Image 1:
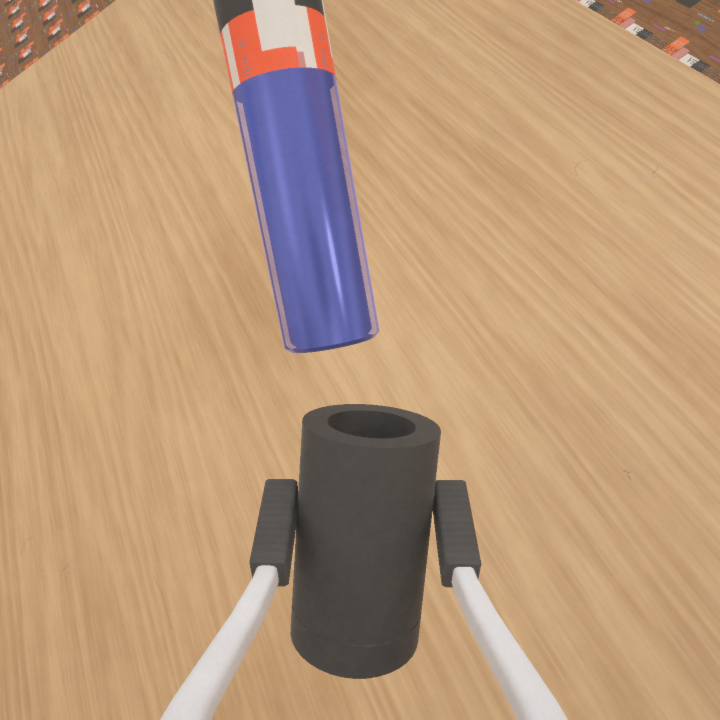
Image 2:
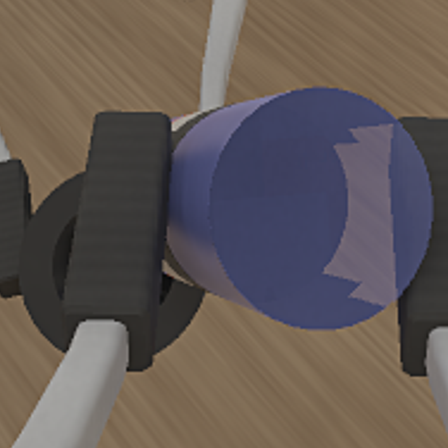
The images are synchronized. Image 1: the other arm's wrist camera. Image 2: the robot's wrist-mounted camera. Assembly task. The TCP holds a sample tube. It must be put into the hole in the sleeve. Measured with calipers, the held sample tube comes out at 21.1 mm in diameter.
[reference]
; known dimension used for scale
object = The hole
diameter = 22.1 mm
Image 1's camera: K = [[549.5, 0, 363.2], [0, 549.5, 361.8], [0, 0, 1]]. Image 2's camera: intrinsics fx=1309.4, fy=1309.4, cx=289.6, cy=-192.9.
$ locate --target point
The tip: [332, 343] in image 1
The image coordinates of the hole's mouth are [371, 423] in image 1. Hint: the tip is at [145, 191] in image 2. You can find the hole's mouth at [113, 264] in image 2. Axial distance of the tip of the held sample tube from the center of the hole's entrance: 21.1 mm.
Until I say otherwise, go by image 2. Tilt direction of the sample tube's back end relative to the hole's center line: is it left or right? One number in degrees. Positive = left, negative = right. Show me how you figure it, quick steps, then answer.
Tip at [145, 191]
50 mm back along its center line: [203, 196]
If it were straight, that would be at [106, 209]
The difference has a component of 96.1 px right
At about 7.73 px/mm, that's 96.1 / 7.73 = 12.4 mm
Its back end leans asin(12.4 / 50) = 14° that way, so its tip points left
So: -14
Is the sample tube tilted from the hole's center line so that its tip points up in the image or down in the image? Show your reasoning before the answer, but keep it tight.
Tip at [145, 191]
50 mm back along its center line: [203, 196]
If it were straight, that would be at [106, 209]
The difference has a component of 12.5 px up in the image
At about 8.06 px/mm, that's 12.5 / 8.06 = 1.6 mm
Its back end leans asin(1.6 / 50) = 2° that way, so its tip points down in the image
So: down
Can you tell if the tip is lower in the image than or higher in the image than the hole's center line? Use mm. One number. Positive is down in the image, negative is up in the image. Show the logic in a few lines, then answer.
Tip at [145, 191], hole at [113, 264]
Gap along the axis ≈ 21.1 mm
Pushed straight in, it lands at [157, 186]
Its miss has a component of 77.8 px up in the image
Scale that way ≈ 5.81 px/mm
Offset = 77.8 / 5.81 = 13.4 mm
So: -13.4
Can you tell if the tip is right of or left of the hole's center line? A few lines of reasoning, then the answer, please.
Tip at [145, 191], hole at [113, 264]
Gap along the axis ≈ 21.1 mm
Pushed straight in, it lands at [157, 186]
Its miss has a component of 41.4 px right
Scale that way ≈ 5.55 px/mm
Offset = 41.4 / 5.55 = 7.5 mm
So: right
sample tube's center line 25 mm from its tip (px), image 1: [311, 227]
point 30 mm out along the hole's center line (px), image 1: [381, 301]
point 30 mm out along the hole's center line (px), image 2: [90, 283]
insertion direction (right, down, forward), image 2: [-0.01, 0.24, 0.97]
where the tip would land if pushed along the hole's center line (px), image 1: [326, 435]
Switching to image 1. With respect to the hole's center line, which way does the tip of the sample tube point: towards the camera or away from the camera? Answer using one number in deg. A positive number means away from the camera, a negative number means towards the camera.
-2
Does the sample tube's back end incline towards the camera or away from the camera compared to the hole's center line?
away
